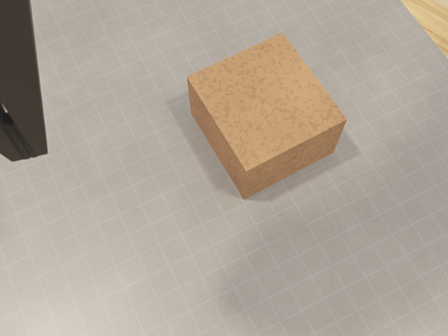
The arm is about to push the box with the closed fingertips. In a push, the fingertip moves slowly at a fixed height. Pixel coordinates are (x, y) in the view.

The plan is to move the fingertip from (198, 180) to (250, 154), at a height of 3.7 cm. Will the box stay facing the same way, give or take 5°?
No.
